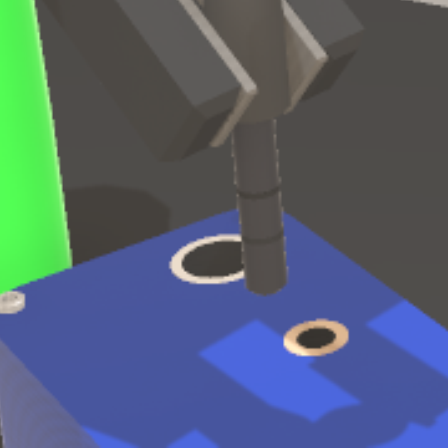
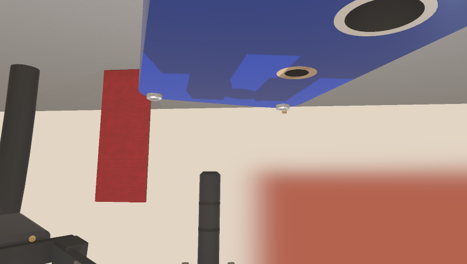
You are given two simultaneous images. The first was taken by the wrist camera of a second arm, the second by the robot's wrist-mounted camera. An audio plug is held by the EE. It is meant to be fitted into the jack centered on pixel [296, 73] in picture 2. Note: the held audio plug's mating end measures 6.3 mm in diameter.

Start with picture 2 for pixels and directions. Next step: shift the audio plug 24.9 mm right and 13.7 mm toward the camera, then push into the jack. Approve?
Yes. It's already straight, so go ahead.

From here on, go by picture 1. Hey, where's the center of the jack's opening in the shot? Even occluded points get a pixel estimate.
(316, 338)

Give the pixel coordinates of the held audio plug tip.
(267, 287)

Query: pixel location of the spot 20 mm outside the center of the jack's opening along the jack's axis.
(307, 232)

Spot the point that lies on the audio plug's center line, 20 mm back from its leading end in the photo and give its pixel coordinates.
(256, 168)

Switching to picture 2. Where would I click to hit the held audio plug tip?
(210, 171)

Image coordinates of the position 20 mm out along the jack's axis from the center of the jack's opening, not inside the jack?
(297, 145)

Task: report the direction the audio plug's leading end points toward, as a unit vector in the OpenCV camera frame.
[0.01, -0.99, 0.16]

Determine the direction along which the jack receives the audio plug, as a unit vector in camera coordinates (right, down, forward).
[0.01, -0.99, 0.16]

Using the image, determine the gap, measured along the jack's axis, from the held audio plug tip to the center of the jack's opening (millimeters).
26.6

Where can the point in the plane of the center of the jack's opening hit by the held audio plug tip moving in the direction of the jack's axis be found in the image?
(211, 87)

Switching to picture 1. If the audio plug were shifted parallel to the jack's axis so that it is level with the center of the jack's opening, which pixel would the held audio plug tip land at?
(280, 439)
